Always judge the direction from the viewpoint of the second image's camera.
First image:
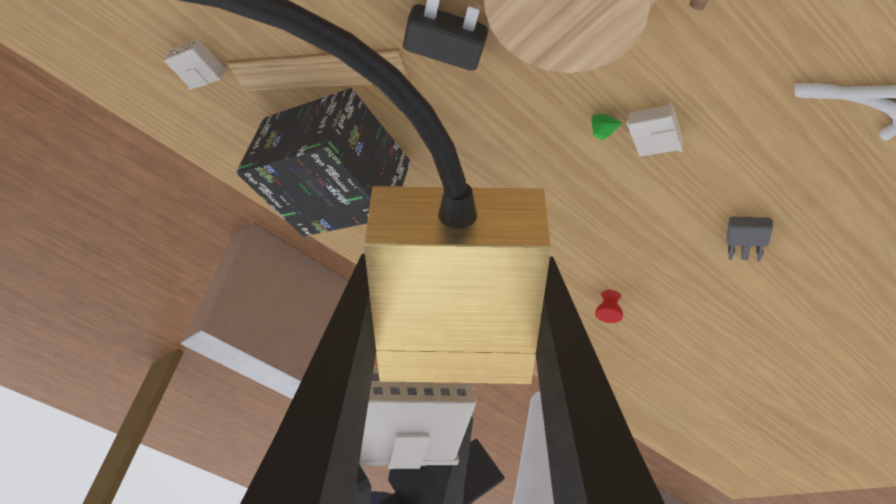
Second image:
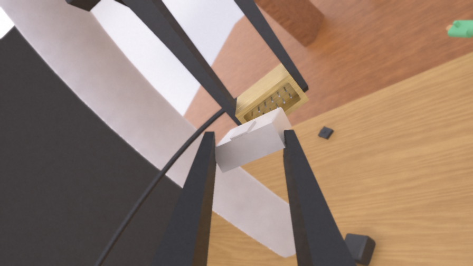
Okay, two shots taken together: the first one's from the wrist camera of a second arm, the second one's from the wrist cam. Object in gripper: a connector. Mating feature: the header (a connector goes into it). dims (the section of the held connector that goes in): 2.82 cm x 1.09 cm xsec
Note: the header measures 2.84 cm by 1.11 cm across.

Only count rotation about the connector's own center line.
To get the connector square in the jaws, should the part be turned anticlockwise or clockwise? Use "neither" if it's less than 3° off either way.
clockwise
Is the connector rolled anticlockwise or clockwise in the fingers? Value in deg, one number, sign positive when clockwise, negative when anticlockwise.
-28
